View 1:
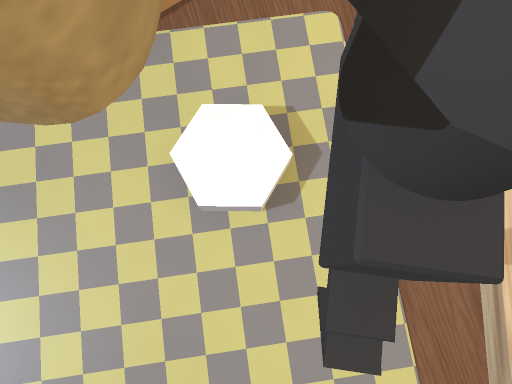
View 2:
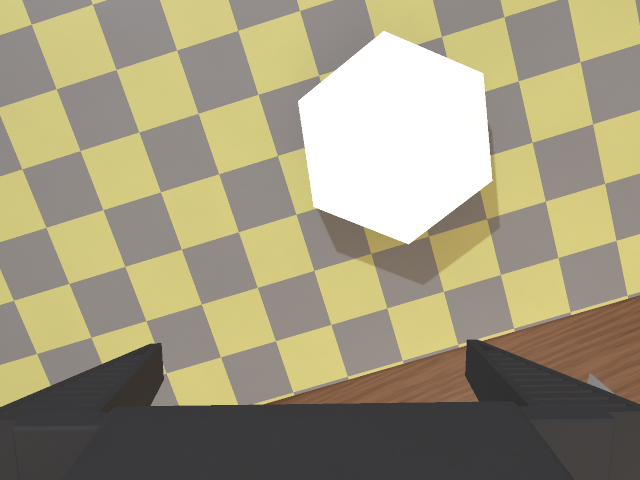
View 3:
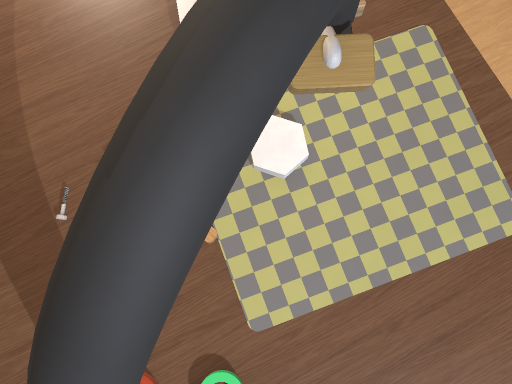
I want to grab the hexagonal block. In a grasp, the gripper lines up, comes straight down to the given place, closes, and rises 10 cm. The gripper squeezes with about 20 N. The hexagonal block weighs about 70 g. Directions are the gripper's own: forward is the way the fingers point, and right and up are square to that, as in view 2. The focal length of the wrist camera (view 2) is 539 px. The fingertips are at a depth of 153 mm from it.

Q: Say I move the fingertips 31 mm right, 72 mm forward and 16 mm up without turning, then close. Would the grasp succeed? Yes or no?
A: No

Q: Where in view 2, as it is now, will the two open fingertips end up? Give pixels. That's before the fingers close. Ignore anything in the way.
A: (285, 250) and (495, 248)

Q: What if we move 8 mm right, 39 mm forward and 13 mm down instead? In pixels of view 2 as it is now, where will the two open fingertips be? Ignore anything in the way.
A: (217, 350) and (457, 347)

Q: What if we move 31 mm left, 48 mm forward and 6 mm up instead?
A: (112, 292) and (345, 290)
